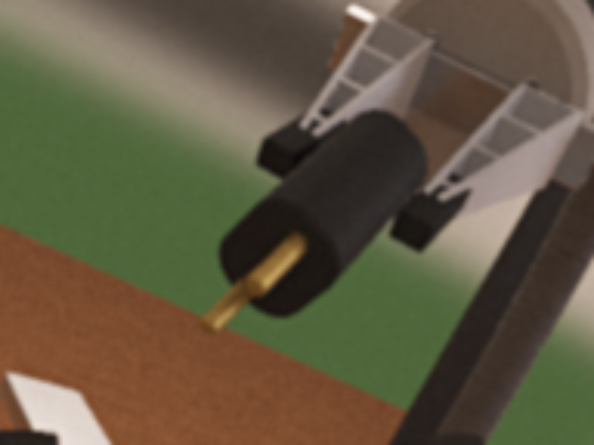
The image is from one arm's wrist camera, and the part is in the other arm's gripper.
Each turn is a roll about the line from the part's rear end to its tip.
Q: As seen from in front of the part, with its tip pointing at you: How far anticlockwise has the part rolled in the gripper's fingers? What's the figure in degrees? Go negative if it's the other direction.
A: -25.3

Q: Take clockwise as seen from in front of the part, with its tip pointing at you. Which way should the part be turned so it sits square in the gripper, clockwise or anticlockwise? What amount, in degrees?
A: anticlockwise, 25.3 degrees

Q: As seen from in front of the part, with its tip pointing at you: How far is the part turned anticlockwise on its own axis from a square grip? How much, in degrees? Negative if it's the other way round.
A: -25.3
